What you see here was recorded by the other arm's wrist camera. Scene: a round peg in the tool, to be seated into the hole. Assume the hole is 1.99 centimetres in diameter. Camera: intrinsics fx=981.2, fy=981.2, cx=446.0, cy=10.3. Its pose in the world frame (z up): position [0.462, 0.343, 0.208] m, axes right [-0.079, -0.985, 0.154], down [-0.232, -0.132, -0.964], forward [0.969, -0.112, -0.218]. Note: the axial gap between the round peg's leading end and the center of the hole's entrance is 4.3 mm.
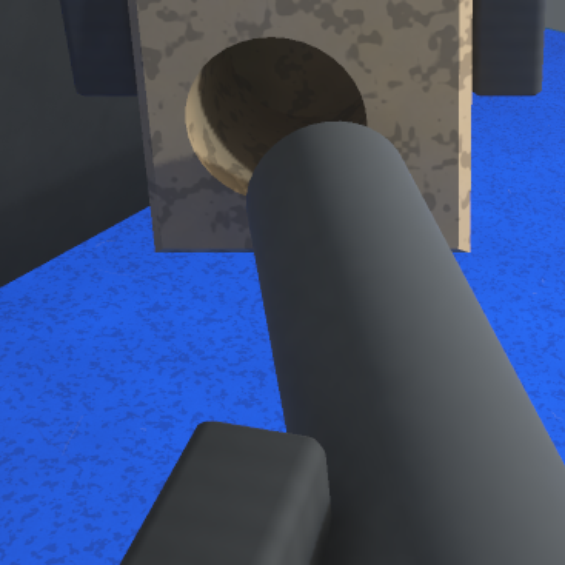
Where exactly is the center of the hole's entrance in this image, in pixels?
[276, 122]
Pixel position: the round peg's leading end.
[326, 188]
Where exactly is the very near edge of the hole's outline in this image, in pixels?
[300, 41]
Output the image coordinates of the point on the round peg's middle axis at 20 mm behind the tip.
[363, 294]
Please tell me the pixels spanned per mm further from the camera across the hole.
8.2
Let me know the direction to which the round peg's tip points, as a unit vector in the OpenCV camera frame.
[-0.28, -0.30, 0.91]
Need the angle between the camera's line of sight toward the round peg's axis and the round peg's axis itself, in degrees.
29.6 degrees
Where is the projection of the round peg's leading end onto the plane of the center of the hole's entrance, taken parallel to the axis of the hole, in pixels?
[330, 169]
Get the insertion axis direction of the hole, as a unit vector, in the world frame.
[0.99, -0.06, 0.10]
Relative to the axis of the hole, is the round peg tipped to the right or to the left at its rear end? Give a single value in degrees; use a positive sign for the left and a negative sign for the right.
-15.1
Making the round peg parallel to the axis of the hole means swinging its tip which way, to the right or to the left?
right
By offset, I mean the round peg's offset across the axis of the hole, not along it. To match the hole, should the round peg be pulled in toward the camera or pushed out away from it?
Pulled in
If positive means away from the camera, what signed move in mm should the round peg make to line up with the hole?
-4 mm
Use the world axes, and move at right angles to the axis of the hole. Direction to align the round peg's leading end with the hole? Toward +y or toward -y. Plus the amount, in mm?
+y, 7 mm
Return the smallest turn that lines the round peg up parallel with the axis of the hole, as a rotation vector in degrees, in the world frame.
[1, -3, -16]
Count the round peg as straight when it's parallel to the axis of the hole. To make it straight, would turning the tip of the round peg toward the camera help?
Yes
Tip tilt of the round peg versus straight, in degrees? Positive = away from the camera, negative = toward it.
+5.2°
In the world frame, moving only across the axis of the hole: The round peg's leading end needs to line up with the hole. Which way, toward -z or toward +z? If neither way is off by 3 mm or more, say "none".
+z
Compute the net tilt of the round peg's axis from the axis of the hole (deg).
16.0 degrees
